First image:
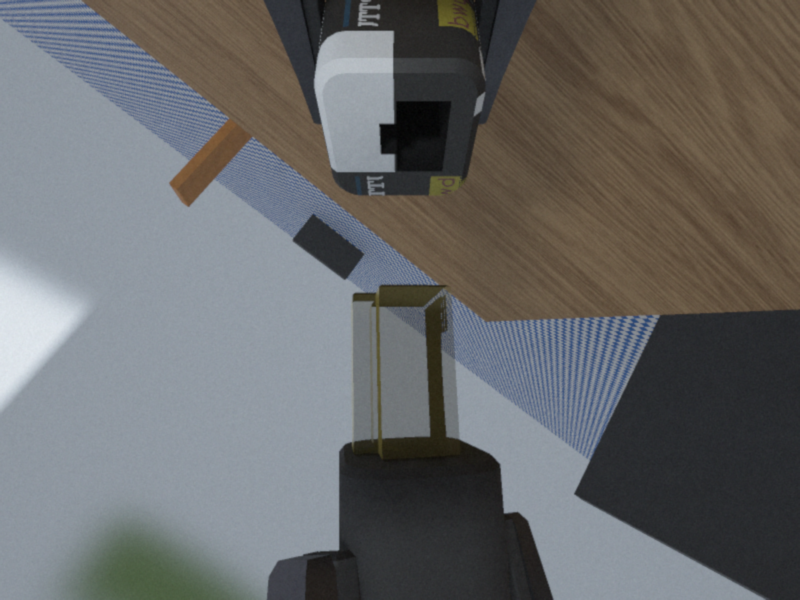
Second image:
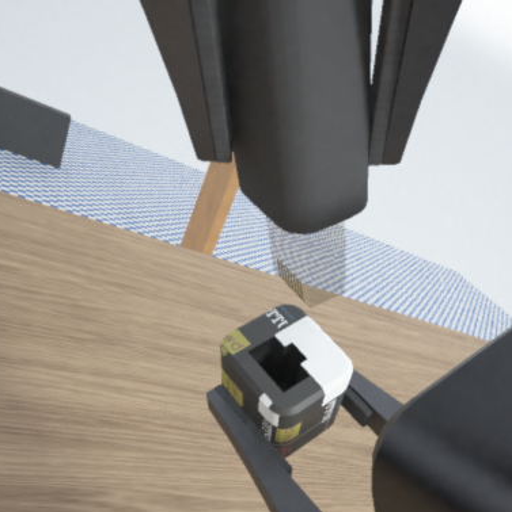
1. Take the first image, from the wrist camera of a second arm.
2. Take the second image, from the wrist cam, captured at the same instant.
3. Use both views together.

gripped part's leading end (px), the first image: (405, 297)
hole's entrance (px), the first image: (421, 139)
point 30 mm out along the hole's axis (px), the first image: (428, 351)
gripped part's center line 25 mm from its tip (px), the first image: (413, 564)
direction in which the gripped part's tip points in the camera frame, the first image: [-0.03, -0.98, 0.20]
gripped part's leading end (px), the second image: (308, 282)
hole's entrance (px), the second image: (278, 363)
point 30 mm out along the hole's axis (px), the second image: (292, 257)
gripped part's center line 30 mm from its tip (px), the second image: (292, 80)
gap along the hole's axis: 24.8 mm
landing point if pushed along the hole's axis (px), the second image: (294, 364)
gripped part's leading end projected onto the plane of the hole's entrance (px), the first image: (404, 127)

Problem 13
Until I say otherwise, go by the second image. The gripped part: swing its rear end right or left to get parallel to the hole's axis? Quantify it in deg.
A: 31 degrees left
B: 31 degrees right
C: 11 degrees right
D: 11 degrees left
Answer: C

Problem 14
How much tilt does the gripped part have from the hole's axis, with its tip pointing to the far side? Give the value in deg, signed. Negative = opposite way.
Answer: -9

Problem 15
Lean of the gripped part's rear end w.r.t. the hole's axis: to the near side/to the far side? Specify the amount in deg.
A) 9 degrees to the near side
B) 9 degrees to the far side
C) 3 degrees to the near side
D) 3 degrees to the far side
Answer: B

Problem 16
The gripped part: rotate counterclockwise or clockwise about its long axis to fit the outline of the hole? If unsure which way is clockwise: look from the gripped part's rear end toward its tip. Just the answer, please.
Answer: counterclockwise

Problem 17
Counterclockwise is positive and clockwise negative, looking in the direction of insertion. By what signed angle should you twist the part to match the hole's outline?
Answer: +8°

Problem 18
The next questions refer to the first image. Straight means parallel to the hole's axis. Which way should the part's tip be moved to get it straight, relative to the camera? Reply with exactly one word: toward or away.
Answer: away

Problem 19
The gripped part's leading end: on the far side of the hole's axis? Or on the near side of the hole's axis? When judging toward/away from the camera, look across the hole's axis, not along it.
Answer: near side

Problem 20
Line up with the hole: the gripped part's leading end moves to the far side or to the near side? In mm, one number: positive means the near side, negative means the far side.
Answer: -2.1
